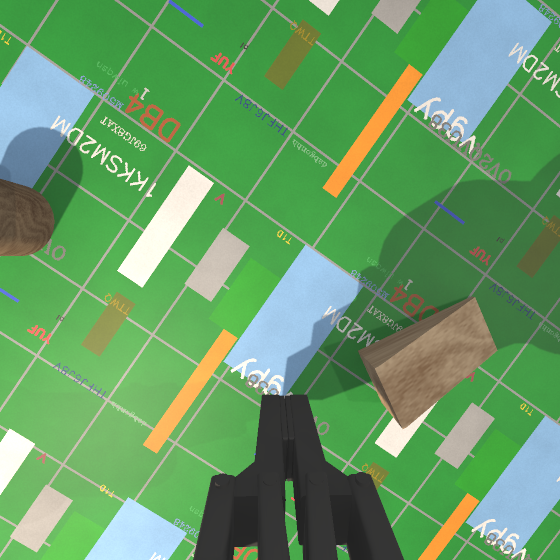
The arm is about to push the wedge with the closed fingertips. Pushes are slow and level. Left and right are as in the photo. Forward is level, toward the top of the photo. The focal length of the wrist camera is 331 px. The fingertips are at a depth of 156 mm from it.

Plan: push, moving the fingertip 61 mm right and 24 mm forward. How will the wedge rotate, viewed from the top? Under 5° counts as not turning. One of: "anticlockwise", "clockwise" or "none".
clockwise

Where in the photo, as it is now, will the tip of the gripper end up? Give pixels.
[412, 361]

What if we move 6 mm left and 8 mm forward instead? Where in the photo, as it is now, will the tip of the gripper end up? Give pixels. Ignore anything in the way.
[271, 397]
